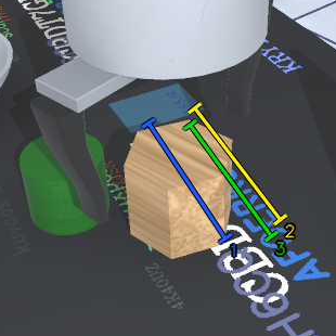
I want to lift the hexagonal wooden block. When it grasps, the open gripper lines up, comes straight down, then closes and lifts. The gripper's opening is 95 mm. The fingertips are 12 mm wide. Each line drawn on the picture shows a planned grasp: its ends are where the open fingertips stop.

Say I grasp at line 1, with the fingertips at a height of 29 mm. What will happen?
It's held firmly, and lifts cleanly.
